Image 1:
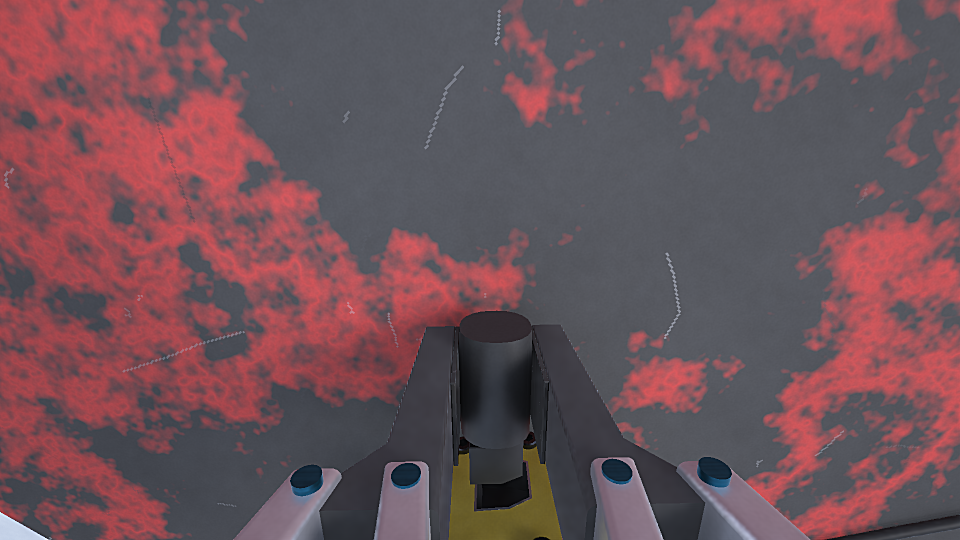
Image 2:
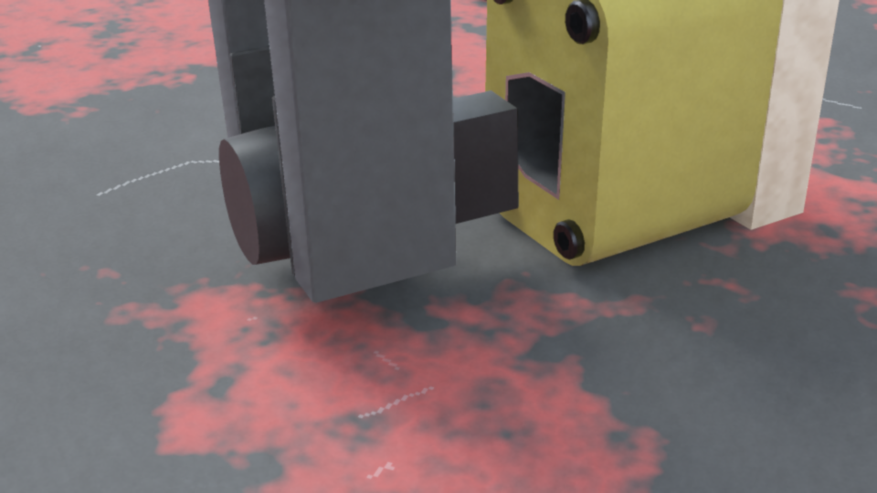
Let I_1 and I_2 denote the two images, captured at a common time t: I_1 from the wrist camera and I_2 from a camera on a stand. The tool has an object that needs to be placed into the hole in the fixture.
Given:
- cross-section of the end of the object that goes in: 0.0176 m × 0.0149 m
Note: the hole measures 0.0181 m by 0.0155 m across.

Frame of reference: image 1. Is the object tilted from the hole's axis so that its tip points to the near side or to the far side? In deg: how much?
Near side, 1 degree

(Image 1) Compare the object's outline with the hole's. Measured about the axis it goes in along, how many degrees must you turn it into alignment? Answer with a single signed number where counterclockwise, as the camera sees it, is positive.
-2 degrees

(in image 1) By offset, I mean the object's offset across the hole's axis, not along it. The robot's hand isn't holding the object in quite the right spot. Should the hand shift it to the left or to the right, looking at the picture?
It should shift it to the right.

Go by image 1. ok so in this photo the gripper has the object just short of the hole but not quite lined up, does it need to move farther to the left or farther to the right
farther to the right

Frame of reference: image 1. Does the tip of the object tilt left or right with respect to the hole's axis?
Left

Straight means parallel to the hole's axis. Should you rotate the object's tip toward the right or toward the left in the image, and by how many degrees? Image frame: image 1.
Toward the right, 6°
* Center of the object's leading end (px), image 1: x=495, y=460
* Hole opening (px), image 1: x=502, y=480
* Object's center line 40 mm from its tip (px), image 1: x=495, y=340
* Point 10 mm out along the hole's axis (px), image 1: x=499, y=455
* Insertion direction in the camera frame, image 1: [0.12, 0.93, 0.34]
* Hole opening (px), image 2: x=532, y=129
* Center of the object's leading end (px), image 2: x=497, y=142
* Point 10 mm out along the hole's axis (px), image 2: x=483, y=142
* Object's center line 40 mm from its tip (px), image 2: x=266, y=195
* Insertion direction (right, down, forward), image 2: [0.86, -0.25, 0.45]
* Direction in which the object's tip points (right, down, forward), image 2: [0.91, -0.23, 0.35]
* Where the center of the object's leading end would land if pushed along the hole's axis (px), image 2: x=537, y=132
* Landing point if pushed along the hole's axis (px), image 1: x=497, y=481

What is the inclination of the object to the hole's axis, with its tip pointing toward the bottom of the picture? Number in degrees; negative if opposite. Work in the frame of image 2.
1

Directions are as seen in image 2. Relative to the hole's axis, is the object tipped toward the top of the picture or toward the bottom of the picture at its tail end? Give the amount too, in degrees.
Up, 1 degree
